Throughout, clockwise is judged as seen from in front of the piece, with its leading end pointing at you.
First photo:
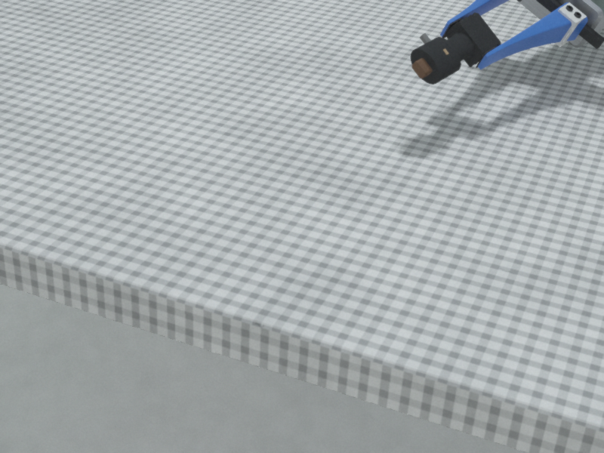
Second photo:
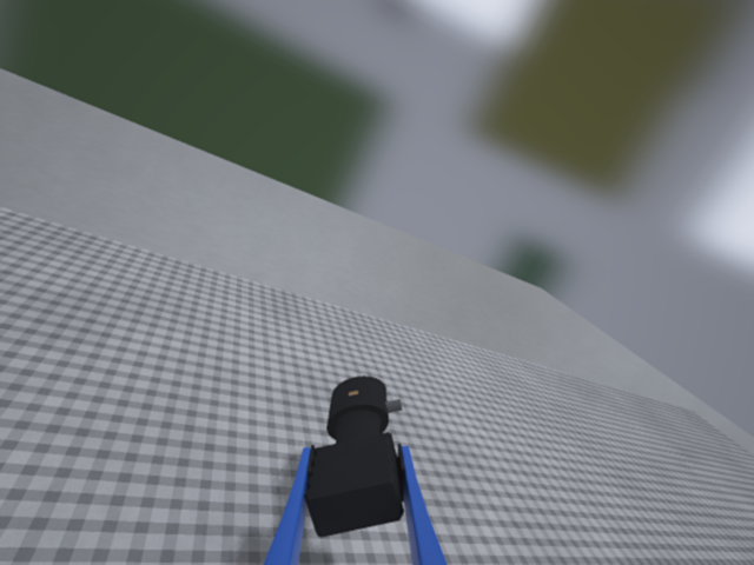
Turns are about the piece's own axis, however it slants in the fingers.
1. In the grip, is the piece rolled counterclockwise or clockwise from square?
Clockwise
